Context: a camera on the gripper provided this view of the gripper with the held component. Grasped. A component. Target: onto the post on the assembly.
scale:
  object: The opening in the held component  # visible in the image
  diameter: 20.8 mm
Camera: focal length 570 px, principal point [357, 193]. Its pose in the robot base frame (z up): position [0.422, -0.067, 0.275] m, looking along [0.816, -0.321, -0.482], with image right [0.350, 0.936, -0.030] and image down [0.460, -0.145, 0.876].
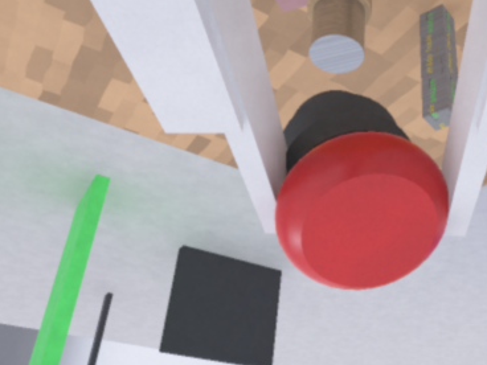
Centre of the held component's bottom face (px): [333, 131]
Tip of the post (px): [336, 54]
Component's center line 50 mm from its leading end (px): [361, 209]
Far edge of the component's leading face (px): [335, 169]
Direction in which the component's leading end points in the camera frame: [-0.19, -0.53, 0.83]
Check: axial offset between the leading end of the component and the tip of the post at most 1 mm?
No
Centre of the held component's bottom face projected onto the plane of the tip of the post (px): [337, 65]
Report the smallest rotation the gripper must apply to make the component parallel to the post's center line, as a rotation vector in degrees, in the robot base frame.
[22, 22, 0]
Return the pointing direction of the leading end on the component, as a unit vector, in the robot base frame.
[0.36, -0.37, -0.86]
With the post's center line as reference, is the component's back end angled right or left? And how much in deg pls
Right, 10 degrees
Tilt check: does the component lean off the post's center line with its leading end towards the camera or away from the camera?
Away
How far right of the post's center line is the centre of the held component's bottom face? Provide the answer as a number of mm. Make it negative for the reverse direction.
0.6
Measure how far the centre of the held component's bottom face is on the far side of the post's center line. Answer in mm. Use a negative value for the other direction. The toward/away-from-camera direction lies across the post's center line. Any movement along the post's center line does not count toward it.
5.7
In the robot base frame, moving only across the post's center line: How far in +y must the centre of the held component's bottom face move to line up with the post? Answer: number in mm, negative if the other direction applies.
1.8
